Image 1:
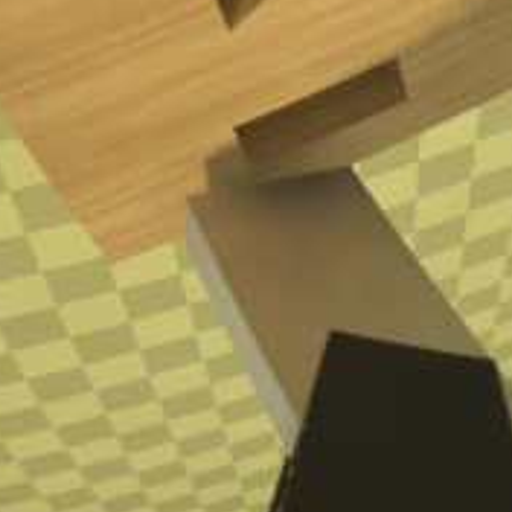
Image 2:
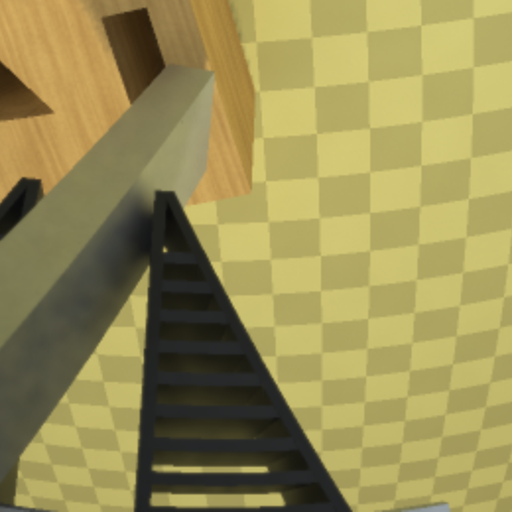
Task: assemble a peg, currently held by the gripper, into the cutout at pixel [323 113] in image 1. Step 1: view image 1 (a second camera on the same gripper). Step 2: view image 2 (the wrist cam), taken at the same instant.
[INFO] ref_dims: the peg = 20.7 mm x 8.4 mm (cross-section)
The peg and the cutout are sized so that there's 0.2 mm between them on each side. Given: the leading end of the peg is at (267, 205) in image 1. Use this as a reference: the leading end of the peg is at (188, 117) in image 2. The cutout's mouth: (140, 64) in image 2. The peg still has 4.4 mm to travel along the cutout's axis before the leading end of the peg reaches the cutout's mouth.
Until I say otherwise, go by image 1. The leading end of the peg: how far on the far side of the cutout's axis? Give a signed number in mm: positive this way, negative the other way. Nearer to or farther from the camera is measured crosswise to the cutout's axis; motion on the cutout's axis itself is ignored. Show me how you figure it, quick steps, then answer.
Image 1: tip at (267, 205), cutout at (323, 113)
Image 2: tip at (188, 117), cutout at (140, 64)
Let g be the gap along the axis, d the offset away from image 1's camera, and s the offset to the right in image 1
s ≈ -11.0 mm
In image 1 it looks 6.8 mm out along the axis: 0.8 g + 0.6 d + 0.03 s = 6.8
In image 2 it looks 5.8 mm out along the axis: 0.41 g - 0.59 d - 0.69 s = 5.8
Solving: g = 4.4 mm, d = 6.1 mm
Answer: 6.1
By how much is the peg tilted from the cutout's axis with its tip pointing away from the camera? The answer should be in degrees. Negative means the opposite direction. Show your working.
Tip at (267, 205)
10 mm back along its center line: (298, 259)
If it were straight, that would be at (298, 269)
The difference has a component of 8.1 px toward the camera
At about 4.45 px/mm, that's 8.1 / 4.45 = 1.8 mm
Its rear end leans asin(1.8 / 10) = 10° that way, so its tip points away from the camera
Answer: 10
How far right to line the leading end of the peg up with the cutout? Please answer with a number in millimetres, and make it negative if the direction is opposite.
11.0
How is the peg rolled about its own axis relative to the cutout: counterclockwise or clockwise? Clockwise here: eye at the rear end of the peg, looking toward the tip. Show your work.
Across its tip, its midline runs from (188, 219) to (343, 189)
Matched to the cutout, that would run from (194, 239) to (340, 169)
So it's rolled about 20° clockwise
Answer: clockwise
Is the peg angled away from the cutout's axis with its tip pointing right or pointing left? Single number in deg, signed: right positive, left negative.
-4
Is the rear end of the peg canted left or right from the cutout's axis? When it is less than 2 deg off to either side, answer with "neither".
right
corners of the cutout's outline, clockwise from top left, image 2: (100, 17), (146, 7), (179, 108), (135, 117)
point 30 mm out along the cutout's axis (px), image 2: (107, 139)
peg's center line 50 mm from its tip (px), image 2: (68, 278)
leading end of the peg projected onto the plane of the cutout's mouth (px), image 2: (191, 107)
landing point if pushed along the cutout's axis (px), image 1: (255, 178)
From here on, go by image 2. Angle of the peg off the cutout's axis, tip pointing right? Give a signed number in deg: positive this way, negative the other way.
11
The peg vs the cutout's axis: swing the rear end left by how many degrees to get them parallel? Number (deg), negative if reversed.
-11
